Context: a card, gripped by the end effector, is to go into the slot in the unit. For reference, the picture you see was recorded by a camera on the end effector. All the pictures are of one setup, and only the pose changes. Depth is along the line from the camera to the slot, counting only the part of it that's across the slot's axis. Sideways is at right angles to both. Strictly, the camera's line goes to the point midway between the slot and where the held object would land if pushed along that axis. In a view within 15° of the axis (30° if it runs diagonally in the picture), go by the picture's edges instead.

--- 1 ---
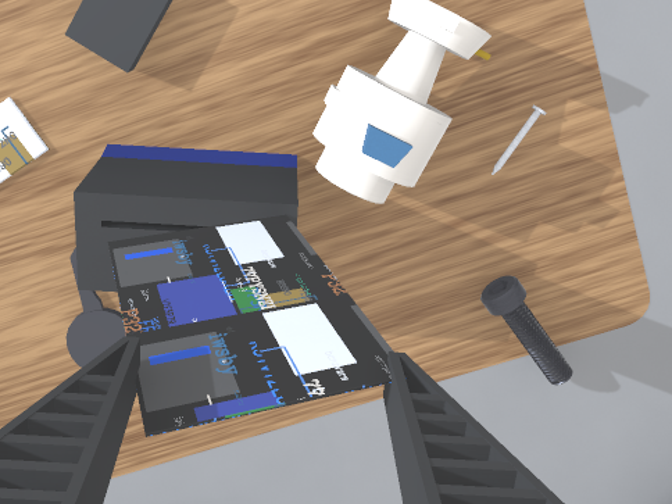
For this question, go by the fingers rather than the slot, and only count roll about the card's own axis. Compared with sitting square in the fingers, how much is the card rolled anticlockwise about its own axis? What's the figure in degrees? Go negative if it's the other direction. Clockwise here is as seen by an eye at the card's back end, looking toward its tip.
5

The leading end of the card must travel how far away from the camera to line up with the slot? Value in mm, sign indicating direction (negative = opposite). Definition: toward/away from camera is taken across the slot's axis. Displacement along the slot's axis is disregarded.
4.6

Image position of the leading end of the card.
(199, 228)

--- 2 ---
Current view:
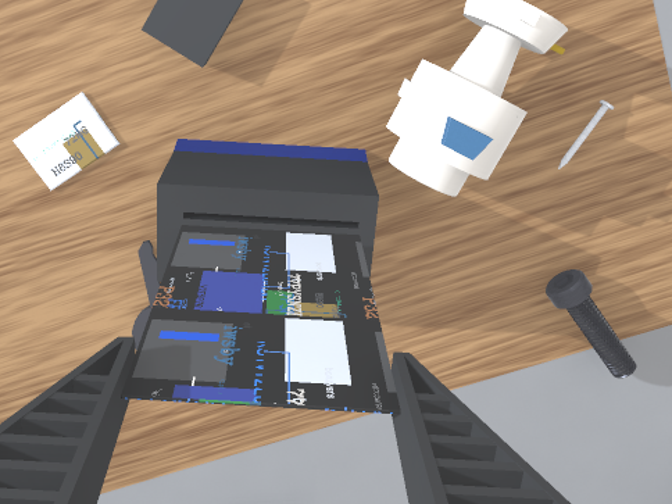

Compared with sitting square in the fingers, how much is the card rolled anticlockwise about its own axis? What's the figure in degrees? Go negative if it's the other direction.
0

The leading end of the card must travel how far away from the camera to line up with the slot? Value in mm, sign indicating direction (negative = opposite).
0.0

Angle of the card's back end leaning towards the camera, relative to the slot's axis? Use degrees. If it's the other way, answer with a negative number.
0

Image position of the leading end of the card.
(270, 231)

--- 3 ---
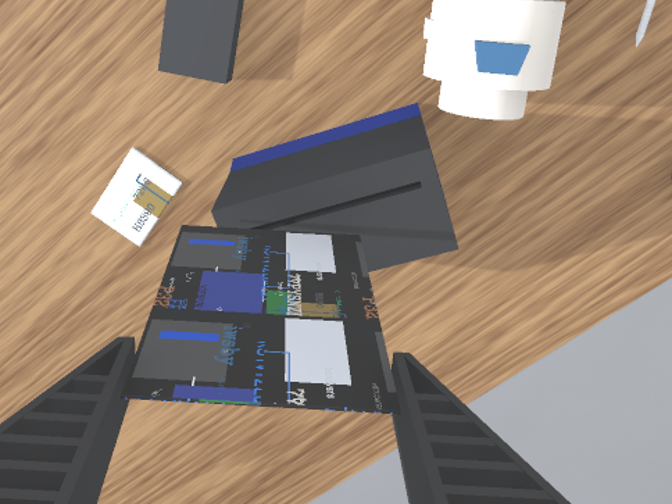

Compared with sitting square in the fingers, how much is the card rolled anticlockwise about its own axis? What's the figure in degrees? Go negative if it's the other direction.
0

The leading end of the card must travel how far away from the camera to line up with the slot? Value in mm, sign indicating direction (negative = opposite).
-8.9

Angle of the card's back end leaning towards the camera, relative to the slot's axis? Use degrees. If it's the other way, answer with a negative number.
3

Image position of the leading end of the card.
(270, 231)

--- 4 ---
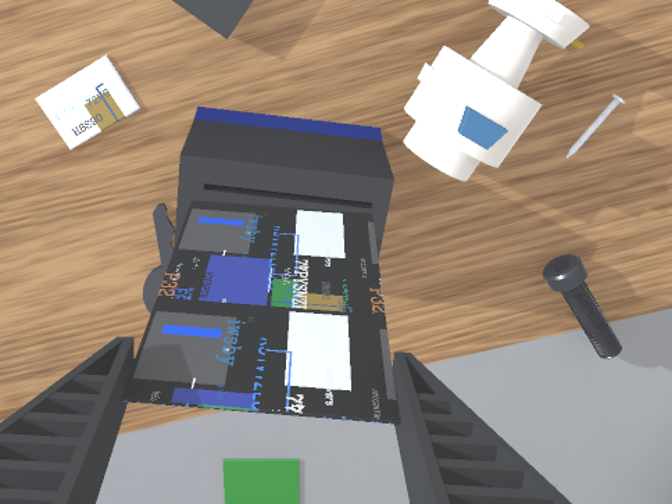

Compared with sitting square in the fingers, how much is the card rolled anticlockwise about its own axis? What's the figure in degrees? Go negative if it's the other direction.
0

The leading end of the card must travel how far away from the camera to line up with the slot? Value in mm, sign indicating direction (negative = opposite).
4.8

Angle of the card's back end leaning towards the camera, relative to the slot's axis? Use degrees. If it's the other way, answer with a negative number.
-2

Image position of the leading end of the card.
(281, 207)

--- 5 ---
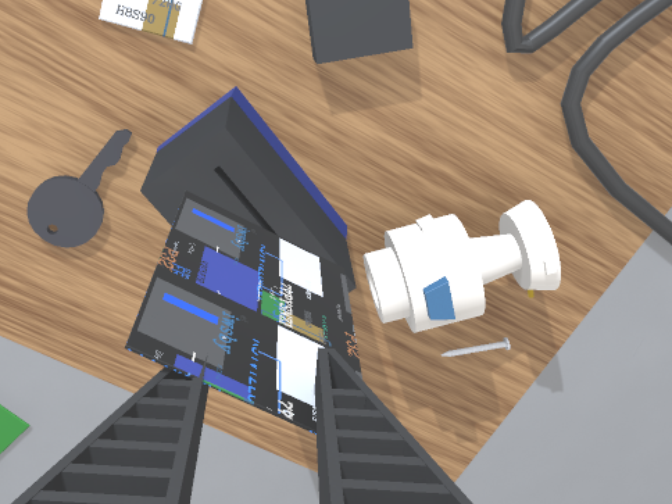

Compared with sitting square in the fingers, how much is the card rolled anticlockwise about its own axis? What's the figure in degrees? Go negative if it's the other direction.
-25

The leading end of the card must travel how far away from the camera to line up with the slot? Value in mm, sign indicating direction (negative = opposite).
4.9

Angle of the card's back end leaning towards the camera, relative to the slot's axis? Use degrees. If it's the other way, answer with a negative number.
3

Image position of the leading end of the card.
(265, 230)

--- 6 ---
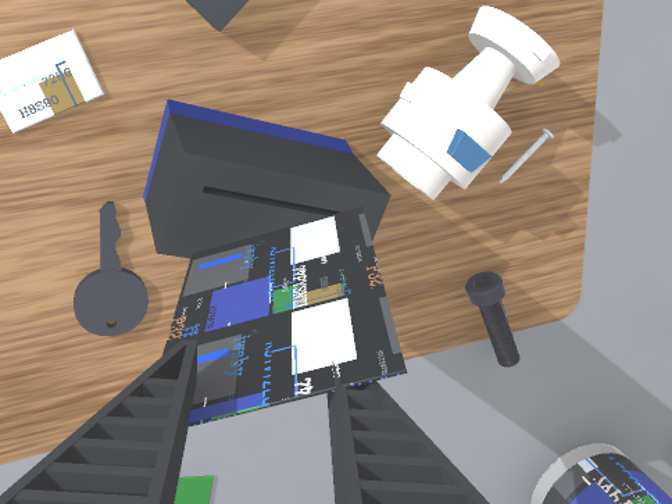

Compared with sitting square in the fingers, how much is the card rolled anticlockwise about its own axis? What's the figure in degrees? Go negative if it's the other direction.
20

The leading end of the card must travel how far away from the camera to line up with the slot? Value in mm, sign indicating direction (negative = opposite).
-1.6

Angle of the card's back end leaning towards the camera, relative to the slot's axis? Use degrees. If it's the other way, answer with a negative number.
12

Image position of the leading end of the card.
(276, 231)

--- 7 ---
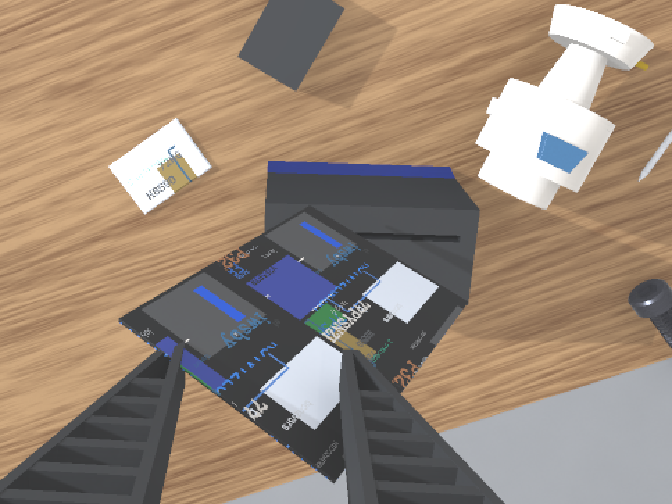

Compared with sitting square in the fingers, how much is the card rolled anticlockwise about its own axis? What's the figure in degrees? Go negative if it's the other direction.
-18

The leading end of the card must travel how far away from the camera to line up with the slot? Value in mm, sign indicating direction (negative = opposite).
3.8

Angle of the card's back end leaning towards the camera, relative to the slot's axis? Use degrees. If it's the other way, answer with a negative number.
11

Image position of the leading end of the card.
(385, 252)

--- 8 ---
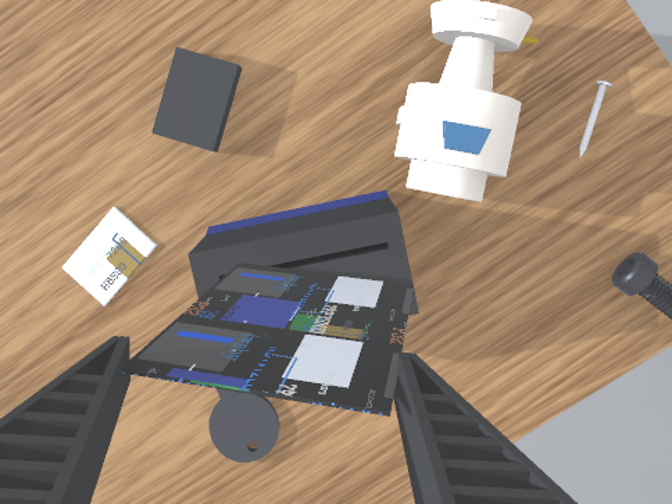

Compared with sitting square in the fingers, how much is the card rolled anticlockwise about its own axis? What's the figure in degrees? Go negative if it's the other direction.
0

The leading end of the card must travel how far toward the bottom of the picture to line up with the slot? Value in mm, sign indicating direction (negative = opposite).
-1.2

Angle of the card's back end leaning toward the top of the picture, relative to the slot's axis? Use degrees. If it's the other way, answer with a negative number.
-2

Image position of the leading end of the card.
(324, 274)
